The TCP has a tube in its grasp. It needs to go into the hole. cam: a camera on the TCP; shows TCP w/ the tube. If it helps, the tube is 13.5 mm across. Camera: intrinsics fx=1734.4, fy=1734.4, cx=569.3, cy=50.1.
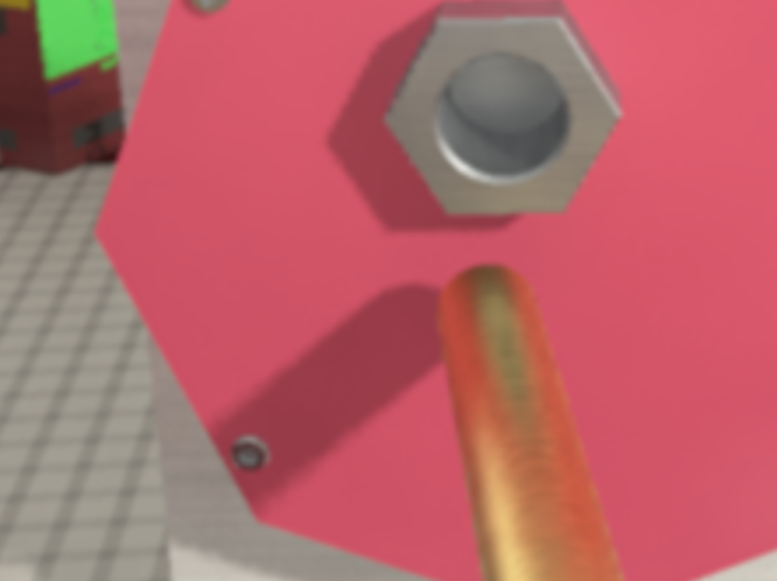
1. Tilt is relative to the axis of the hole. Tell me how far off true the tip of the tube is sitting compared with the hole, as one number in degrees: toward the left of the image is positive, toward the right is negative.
9°

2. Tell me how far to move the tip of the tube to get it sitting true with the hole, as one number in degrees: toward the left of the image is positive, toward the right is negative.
-9°

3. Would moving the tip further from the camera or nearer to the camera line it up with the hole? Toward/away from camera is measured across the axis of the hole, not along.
nearer

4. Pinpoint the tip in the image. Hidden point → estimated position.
(486, 310)

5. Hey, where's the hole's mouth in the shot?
(502, 119)

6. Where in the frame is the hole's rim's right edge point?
(565, 126)

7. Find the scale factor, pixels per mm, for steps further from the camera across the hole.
7.3

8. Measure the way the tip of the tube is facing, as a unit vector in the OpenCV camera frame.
[-0.15, -0.28, 0.95]

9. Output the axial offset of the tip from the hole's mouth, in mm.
2.3

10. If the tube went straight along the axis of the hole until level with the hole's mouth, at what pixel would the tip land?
(487, 303)

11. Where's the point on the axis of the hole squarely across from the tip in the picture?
(501, 125)
